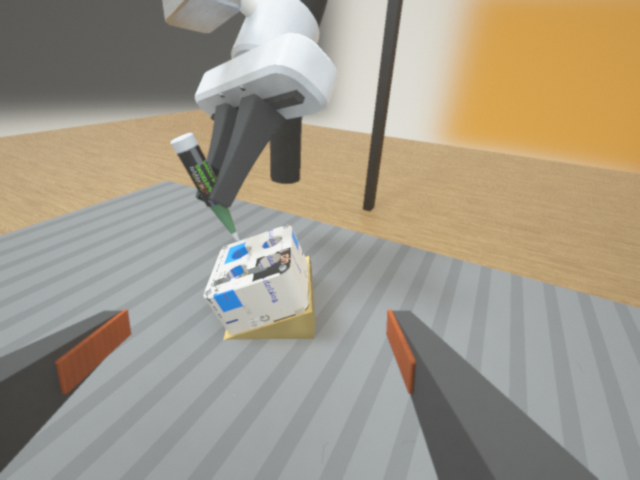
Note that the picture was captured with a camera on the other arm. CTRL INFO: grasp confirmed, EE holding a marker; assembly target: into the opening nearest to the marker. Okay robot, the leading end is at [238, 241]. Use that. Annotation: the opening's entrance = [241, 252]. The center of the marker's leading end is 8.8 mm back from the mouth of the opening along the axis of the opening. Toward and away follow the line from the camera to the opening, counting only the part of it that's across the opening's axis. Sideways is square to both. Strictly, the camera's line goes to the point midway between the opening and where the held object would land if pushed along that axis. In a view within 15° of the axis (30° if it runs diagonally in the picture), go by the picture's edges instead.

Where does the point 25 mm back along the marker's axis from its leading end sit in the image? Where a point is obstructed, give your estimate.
[225, 218]
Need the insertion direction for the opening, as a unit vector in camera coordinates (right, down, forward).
[0.33, 0.82, 0.47]
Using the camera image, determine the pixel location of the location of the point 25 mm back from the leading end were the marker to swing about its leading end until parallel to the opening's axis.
[225, 218]
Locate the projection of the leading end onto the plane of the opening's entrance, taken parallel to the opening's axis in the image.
[243, 249]
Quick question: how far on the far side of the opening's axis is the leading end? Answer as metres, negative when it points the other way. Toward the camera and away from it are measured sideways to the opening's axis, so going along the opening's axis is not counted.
0.0026
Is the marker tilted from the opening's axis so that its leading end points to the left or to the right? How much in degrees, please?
0°
